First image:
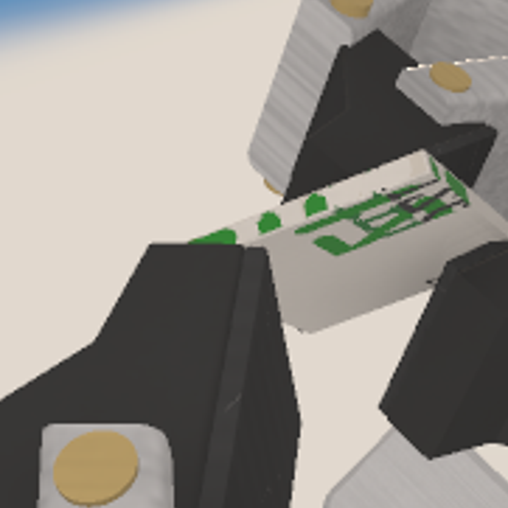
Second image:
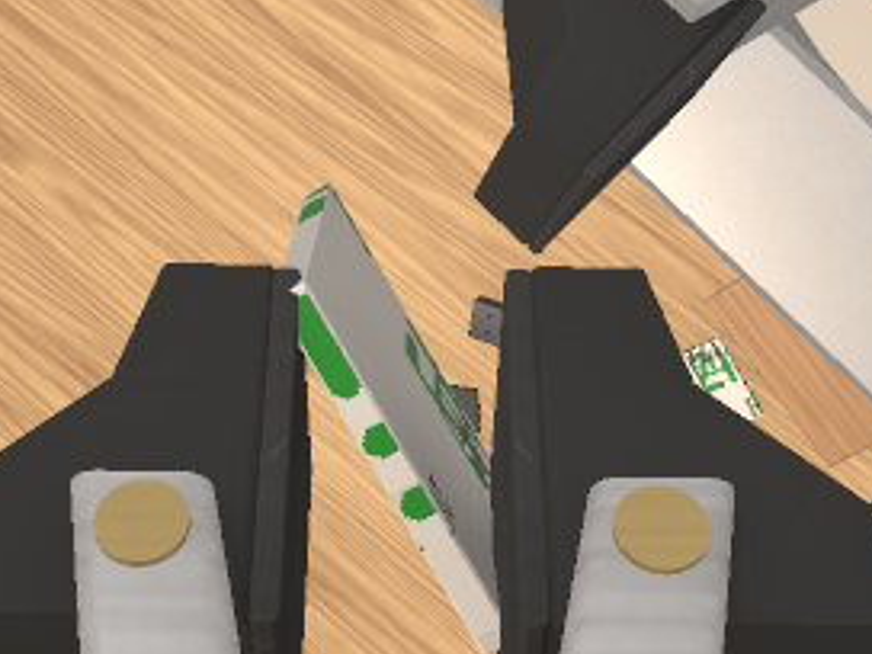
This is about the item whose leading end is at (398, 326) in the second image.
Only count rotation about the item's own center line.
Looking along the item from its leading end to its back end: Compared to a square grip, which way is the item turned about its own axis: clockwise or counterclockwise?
clockwise

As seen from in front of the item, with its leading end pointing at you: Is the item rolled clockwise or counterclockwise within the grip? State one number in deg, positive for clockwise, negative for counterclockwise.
30

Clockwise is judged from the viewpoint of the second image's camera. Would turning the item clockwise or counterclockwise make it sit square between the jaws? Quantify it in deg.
30 degrees clockwise

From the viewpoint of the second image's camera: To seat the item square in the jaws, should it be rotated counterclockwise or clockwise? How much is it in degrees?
30 degrees clockwise
